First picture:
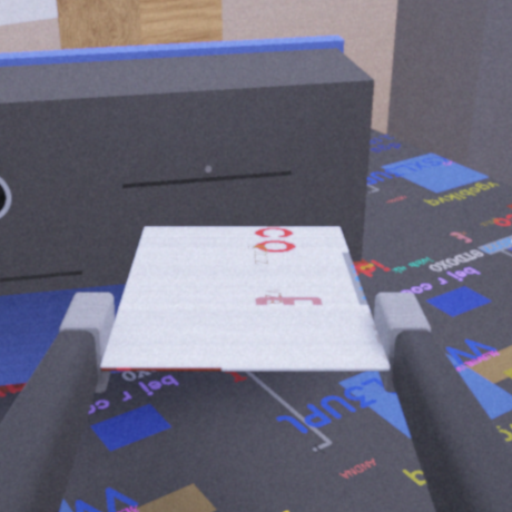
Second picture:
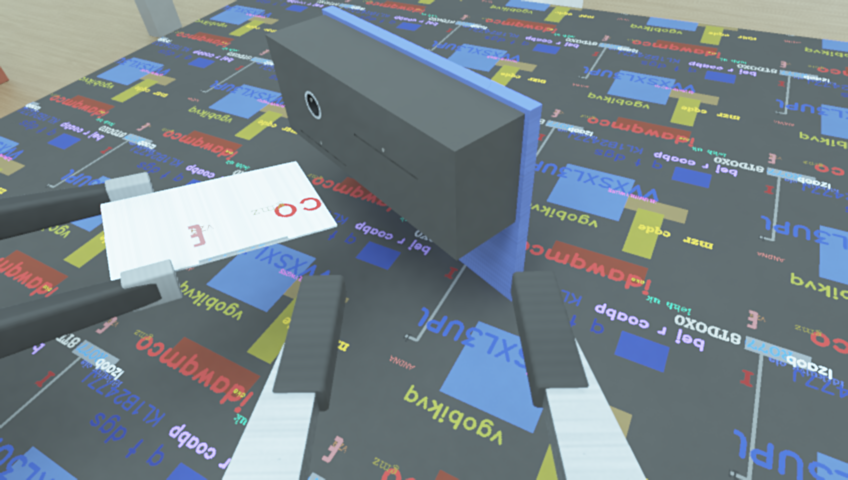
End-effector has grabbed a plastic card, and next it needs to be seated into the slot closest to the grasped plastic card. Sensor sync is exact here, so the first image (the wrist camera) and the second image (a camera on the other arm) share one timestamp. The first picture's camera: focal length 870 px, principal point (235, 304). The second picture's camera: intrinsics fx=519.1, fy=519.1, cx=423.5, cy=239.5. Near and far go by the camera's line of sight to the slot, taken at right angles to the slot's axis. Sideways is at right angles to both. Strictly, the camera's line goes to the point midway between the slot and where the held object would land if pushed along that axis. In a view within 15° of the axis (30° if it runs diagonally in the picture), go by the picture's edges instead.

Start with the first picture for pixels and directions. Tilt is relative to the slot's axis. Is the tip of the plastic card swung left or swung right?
It's swung right.
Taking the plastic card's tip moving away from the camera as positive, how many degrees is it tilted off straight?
11°
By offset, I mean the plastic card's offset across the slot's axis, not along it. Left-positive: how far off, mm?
-3.3 mm
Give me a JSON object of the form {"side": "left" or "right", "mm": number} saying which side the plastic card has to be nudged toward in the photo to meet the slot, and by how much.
{"side": "left", "mm": 3.3}
